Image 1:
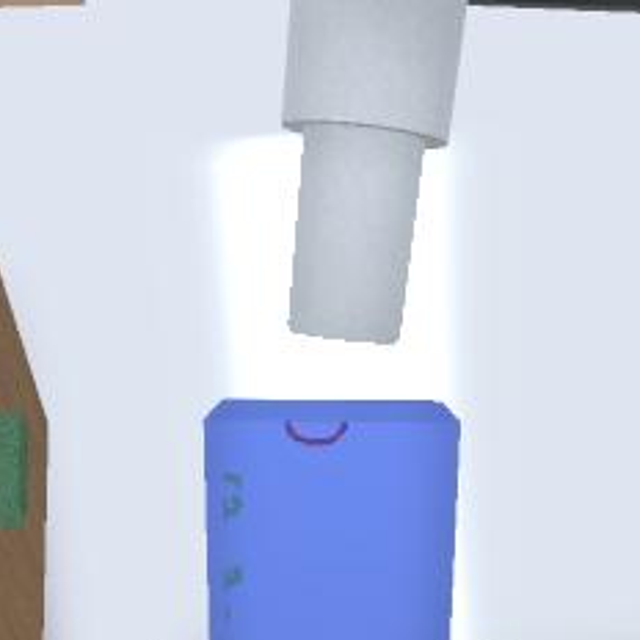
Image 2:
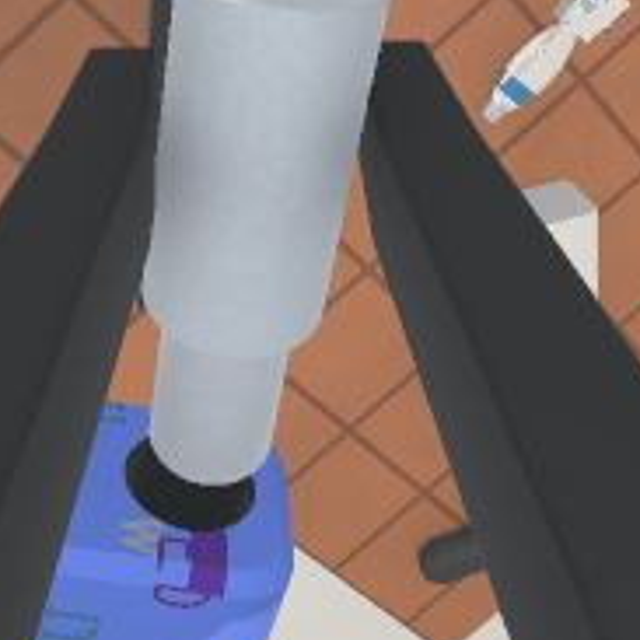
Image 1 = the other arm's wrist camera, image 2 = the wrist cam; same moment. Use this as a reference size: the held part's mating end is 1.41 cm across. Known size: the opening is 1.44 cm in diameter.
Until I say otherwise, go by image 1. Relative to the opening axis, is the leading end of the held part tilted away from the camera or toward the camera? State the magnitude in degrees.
7° away
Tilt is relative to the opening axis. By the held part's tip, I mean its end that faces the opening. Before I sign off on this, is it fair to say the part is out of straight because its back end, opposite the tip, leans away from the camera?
No
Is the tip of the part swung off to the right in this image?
No.
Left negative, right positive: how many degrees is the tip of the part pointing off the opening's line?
-6°
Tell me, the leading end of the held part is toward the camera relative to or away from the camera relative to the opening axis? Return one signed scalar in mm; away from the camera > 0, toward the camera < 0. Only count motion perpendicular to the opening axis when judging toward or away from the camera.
0.5
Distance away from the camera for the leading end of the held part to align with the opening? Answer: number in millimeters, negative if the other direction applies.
-0.5
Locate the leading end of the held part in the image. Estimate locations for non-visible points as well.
(343, 337)
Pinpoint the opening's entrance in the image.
(335, 399)
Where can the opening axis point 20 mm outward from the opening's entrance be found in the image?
(336, 225)
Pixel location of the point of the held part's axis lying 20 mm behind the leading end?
(362, 155)
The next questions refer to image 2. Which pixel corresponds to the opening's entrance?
(190, 479)
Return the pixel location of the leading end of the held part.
(209, 437)
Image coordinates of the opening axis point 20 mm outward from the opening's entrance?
(230, 345)
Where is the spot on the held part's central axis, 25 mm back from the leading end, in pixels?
(236, 271)
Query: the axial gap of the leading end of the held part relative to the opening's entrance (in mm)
7.4
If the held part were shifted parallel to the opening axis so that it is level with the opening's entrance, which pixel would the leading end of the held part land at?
(195, 485)
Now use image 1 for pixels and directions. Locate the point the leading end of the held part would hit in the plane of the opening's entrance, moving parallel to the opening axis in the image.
(342, 399)
